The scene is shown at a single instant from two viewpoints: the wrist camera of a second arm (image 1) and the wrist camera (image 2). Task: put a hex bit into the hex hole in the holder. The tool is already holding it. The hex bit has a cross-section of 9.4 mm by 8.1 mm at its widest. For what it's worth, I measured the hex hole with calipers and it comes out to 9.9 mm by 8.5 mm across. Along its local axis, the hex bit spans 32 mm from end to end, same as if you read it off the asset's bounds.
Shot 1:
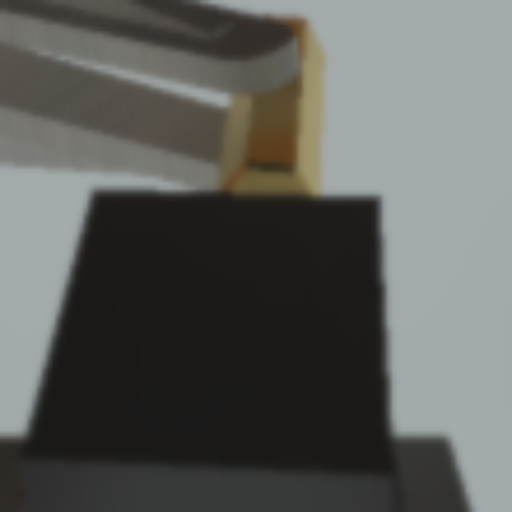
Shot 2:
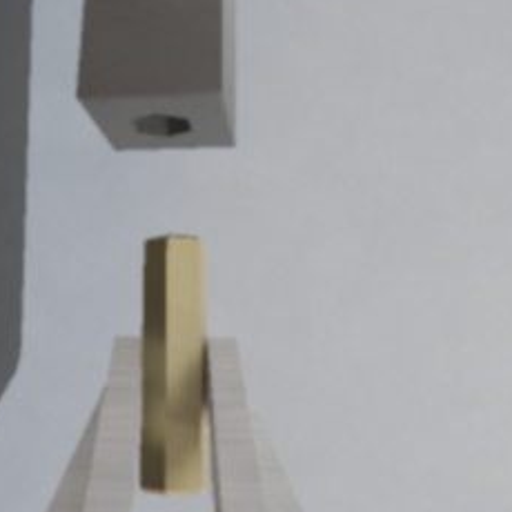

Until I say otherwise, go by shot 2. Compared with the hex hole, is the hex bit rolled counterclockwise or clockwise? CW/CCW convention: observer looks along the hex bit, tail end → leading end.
Counterclockwise
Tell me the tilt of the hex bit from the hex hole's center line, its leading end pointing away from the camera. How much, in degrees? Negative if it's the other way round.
-0.3
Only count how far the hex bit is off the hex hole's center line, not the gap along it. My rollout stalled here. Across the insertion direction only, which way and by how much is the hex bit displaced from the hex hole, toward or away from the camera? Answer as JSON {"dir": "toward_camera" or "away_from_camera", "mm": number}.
{"dir": "away_from_camera", "mm": 1.2}
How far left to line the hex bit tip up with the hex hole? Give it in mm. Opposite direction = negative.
2.5
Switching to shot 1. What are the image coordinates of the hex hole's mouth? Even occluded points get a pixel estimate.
[236, 299]
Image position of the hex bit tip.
[266, 205]
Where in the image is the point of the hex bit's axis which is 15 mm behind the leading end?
[274, 124]
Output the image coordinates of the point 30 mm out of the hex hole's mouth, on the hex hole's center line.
[255, 110]
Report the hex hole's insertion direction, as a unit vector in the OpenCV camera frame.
[-0.07, 0.44, -0.90]
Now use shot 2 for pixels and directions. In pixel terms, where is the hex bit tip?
[175, 240]
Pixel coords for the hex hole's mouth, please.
[161, 125]
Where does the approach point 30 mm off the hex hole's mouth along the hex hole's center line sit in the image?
[154, 334]
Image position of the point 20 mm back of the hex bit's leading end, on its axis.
[174, 388]
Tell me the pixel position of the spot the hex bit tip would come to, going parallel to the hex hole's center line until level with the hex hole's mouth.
[178, 129]
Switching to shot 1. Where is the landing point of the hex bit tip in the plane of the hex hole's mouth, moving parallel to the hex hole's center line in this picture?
[257, 323]
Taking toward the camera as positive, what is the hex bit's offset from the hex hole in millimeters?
-2.1 mm
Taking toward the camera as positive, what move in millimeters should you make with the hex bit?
2.1 mm
